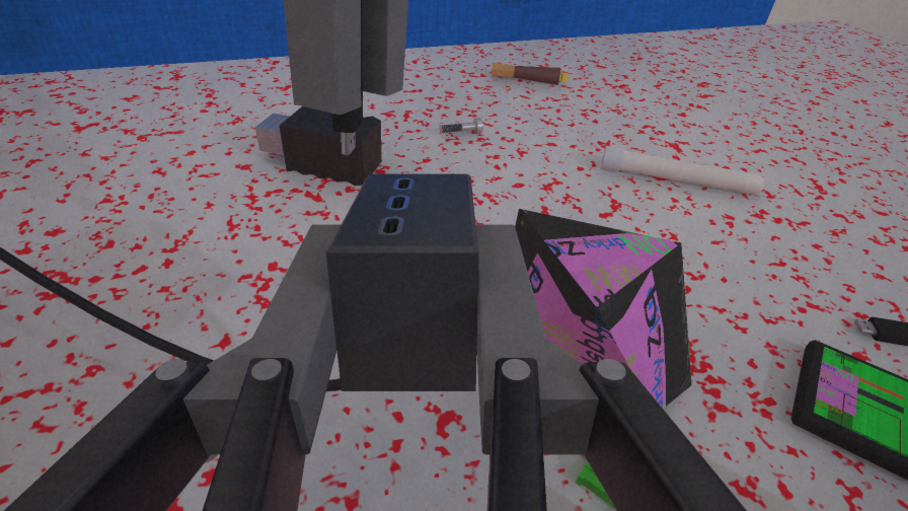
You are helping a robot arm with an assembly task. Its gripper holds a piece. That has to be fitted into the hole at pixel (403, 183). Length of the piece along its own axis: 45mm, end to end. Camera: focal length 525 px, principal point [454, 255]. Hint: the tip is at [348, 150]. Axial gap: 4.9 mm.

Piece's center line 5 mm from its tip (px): [348, 133]
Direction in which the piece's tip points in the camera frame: [-0.08, 0.87, 0.49]
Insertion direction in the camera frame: [0.00, 0.91, 0.42]
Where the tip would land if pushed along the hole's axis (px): [350, 167]
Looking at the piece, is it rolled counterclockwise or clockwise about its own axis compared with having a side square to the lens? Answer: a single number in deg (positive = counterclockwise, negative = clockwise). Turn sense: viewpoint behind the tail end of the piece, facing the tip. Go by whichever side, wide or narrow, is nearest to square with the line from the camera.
-15
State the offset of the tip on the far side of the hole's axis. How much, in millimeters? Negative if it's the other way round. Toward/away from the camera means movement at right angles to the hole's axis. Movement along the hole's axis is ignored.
+19.1
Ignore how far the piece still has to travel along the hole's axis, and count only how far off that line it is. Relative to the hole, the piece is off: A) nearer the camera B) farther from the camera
B
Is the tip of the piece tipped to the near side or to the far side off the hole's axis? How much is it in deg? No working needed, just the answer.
6° to the far side
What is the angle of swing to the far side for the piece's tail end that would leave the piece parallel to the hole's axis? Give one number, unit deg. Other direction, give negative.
+6
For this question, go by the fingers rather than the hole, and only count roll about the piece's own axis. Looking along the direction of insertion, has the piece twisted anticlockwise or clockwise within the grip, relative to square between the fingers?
anticlockwise
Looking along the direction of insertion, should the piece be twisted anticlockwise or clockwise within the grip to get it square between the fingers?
clockwise
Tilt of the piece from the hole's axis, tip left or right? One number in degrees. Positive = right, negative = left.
-4
